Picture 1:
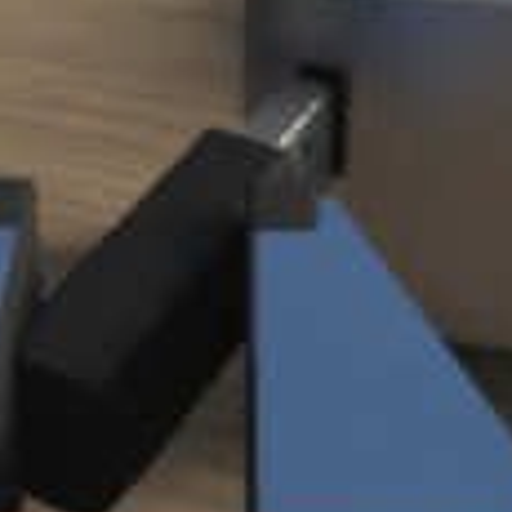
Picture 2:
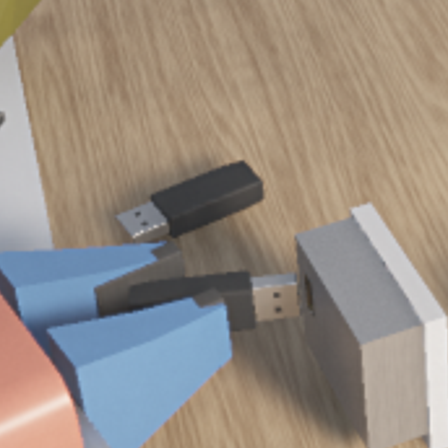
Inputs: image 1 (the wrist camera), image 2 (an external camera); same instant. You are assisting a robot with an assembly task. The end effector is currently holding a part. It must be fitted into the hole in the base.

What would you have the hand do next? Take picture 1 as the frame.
Swing the part's tail end 17 degrees right and 4 degrees closer to the camera, pivoting on its leading end. Shift the part 1.0 mm right. Then slide it straight in.

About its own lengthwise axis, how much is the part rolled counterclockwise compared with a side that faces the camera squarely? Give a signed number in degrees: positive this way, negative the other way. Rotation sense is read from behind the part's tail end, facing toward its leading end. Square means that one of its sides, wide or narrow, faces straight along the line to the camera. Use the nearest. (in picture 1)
31
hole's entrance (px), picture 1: (322, 121)
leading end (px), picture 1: (309, 133)
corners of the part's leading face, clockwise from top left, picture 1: (288, 73), (331, 86), (328, 191), (287, 177)
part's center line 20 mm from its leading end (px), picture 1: (207, 253)
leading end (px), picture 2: (298, 294)
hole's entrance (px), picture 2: (309, 294)
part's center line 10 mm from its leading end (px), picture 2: (261, 298)
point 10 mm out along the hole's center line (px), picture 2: (273, 305)
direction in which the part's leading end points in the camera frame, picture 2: [0.99, -0.10, 0.11]
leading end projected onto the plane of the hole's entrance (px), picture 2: (307, 291)
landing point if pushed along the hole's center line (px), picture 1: (312, 118)
